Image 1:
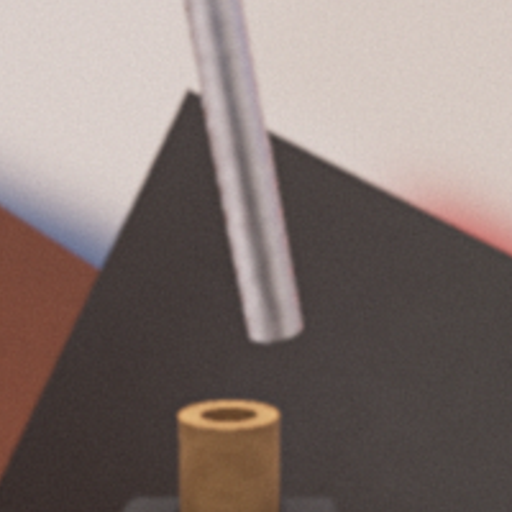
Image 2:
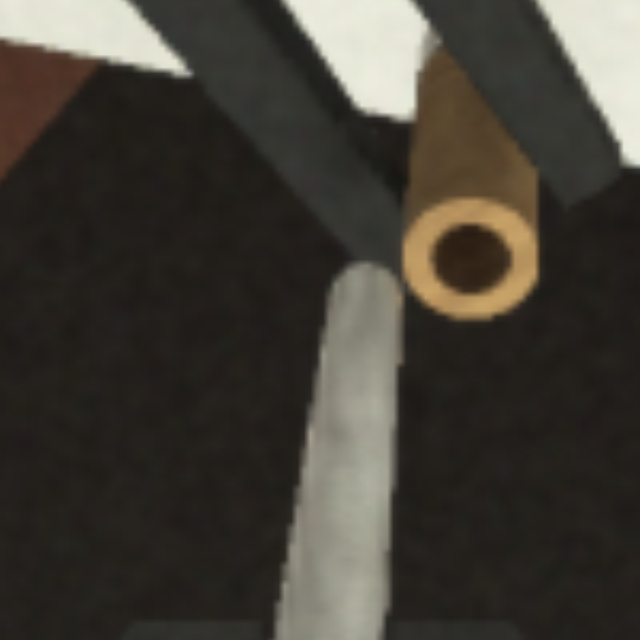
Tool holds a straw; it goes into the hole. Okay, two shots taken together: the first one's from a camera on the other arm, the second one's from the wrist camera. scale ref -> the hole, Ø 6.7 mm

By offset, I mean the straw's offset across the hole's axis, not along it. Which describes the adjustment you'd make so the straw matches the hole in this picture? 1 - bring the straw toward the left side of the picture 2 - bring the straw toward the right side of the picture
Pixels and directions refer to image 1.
1
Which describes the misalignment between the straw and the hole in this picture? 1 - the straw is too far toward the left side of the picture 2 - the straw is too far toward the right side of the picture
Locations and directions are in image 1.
2
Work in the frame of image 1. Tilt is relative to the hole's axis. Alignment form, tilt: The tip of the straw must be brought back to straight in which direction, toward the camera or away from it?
The tip must be brought back 12.4° toward the camera.
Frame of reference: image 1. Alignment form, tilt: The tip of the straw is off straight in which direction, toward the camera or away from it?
The tip is off straight by 12.4° away from the camera.
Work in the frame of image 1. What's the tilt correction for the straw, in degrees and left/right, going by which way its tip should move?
10.2° left
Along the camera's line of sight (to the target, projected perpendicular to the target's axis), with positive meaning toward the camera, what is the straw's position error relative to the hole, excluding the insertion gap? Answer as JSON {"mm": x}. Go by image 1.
{"mm": 7}
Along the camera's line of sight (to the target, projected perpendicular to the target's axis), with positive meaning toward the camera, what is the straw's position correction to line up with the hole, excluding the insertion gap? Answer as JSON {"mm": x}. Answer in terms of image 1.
{"mm": -7}
